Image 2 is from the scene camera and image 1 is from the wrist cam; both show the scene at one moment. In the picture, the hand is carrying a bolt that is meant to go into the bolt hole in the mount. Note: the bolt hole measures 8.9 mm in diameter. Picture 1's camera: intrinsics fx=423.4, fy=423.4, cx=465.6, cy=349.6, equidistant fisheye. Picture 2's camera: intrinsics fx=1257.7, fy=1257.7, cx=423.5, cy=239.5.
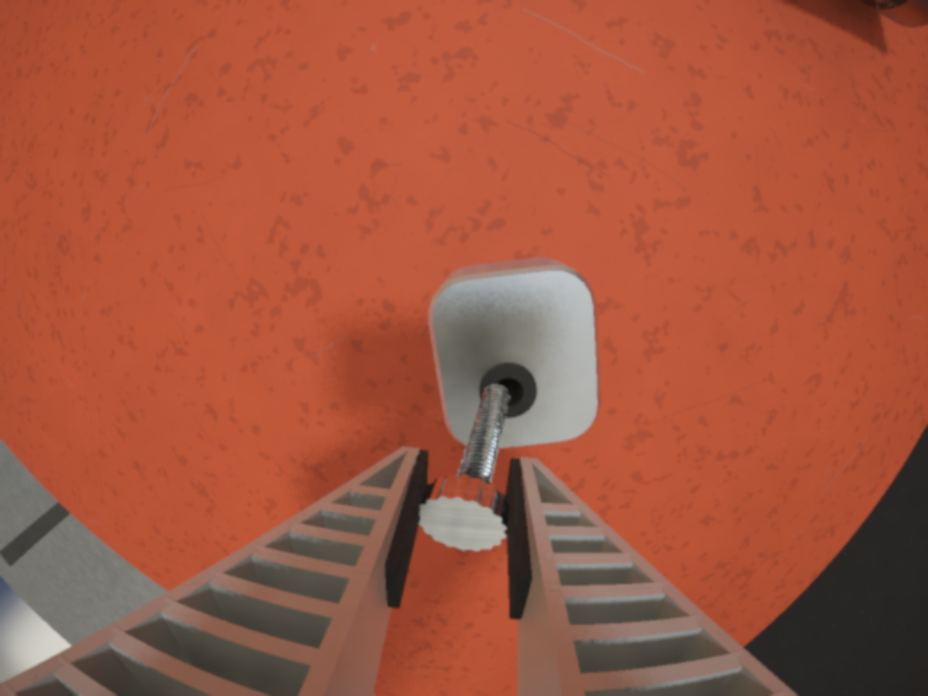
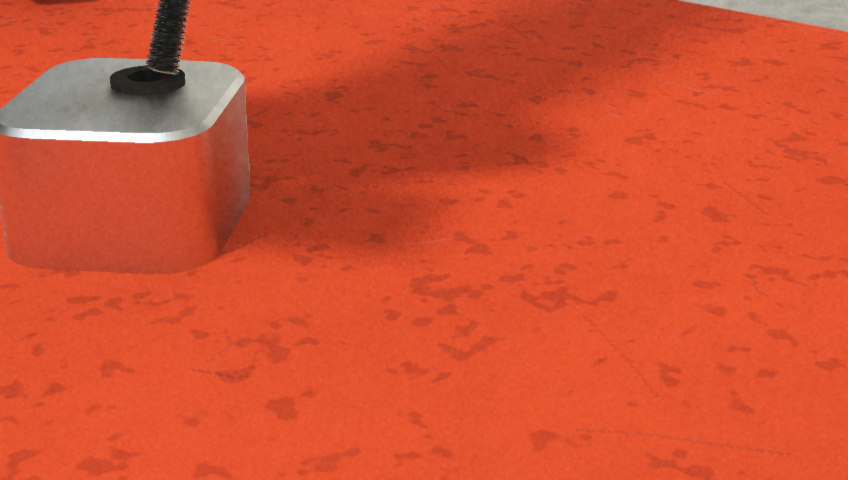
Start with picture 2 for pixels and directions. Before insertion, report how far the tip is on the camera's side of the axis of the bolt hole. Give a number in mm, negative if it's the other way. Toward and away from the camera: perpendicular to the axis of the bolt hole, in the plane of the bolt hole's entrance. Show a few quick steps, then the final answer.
Picture 2: tip at (161, 71), bolt hole at (147, 75)
Picture 1: tip at (496, 394), bolt hole at (508, 392)
Let g be the gap along the axis, d the offset away from picture 2's camera, and s the offset to the right in picture 2
s ≈ 3.2 mm
In picture 2 it looks 0.9 mm out along the axis: 0.96 g + 0.29 d = 0.9
In picture 1 it looks 0.4 mm out along the axis: 0.38 g + 0.88 d + 0.28 s = 0.4
Solving: g = 1.3 mm, d = -1.1 mm
=> 1.1

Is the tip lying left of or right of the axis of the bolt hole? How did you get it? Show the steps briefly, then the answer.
Tip at (161, 71), bolt hole at (147, 75)
Gap along the axis ≈ 1.2 mm
Pushed straight in, it lands at (161, 76)
Its miss has a component of 14.3 px right
Scale that way ≈ 4.46 px/mm
Offset = 14.3 / 4.46 = 3.2 mm
=> Right

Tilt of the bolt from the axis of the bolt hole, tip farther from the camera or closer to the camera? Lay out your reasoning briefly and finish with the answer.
If it were straight, the bolt would be seen about 73° from end-on
It's seen about 83° from end-on
Its rear end leans 83 - 73 = 10° farther from the camera, so its tip points closer to the camera
=> Closer

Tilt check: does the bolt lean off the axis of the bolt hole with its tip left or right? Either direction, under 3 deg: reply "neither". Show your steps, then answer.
Tip at (161, 71)
10 mm back along its center line: (169, 28)
If it were straight, that would be at (158, 28)
The difference has a component of 11.4 px right
At about 4.51 px/mm, that's 11.4 / 4.51 = 2.5 mm
Its rear end leans asin(2.5 / 10) = 14° that way, so its tip points left
=> Left
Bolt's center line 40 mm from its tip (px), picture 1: (467, 503)
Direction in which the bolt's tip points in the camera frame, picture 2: [-0.22, 0.95, 0.21]
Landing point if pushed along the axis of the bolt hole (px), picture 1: (496, 393)
